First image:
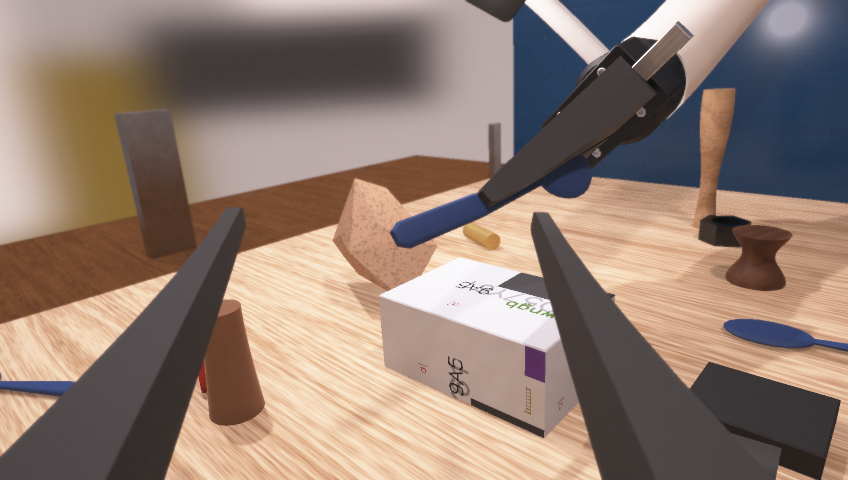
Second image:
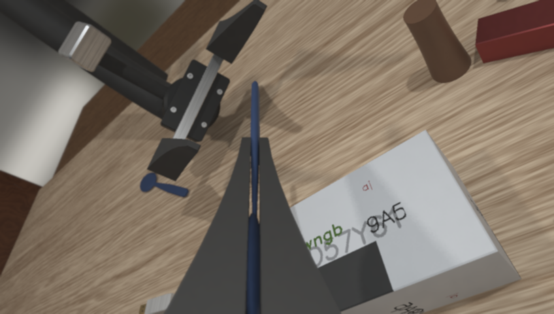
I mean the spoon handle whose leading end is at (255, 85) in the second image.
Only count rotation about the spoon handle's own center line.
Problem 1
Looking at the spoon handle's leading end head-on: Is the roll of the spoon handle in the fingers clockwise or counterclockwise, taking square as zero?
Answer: Clockwise
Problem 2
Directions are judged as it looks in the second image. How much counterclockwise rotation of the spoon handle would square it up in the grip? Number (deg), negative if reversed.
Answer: -7
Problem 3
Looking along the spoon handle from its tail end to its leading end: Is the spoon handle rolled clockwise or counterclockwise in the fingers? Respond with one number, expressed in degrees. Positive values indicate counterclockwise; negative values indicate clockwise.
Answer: 7
